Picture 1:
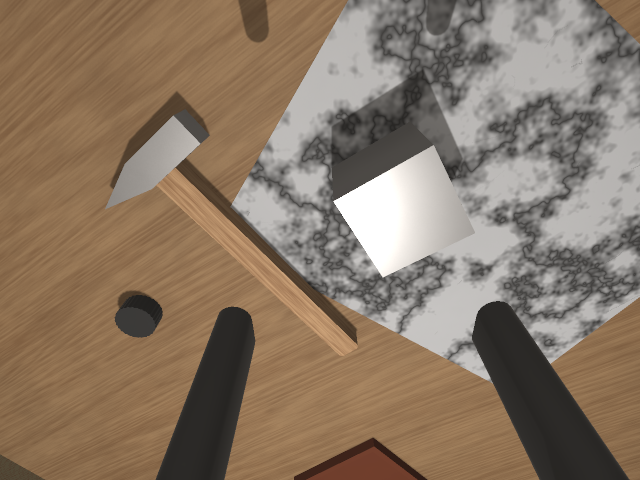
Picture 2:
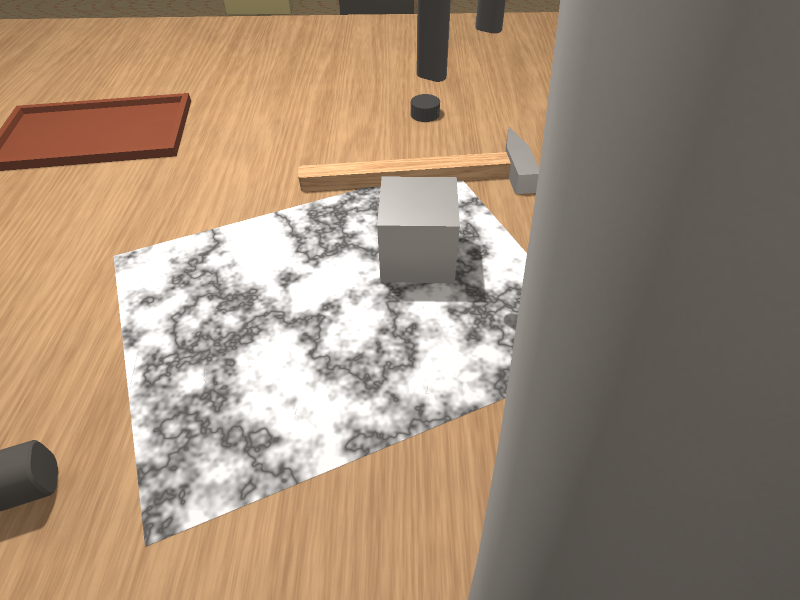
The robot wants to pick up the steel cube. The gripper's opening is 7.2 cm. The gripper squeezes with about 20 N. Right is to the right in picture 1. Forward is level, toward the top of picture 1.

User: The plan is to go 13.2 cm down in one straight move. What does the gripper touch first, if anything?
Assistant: The steel cube
